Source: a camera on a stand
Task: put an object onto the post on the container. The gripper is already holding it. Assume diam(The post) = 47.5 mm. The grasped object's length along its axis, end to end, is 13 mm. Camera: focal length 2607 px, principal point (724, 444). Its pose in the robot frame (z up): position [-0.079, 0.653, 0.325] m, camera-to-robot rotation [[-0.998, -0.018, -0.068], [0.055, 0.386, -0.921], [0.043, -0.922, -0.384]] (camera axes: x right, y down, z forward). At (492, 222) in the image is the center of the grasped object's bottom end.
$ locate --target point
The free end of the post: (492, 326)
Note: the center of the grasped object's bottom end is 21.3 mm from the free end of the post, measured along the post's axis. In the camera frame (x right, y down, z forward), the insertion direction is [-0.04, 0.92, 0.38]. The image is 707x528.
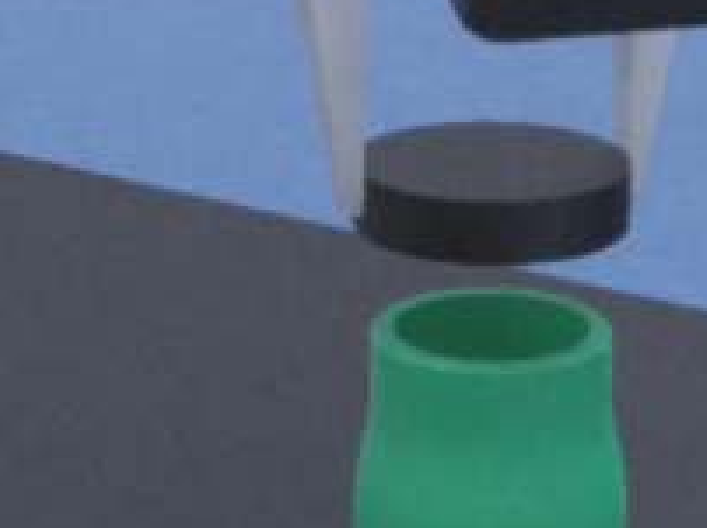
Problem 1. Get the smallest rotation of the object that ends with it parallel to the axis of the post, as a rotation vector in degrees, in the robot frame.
[0, 0, 0]
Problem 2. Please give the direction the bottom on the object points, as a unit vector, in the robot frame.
[0.00, 0.00, -1.00]
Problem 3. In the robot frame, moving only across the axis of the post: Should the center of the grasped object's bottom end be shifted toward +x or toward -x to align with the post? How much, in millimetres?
0 mm
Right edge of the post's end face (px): (608, 327)
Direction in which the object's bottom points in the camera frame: [-0.04, 0.92, 0.38]
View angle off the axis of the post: 70°
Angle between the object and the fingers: 0°
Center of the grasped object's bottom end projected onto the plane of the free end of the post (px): (491, 325)
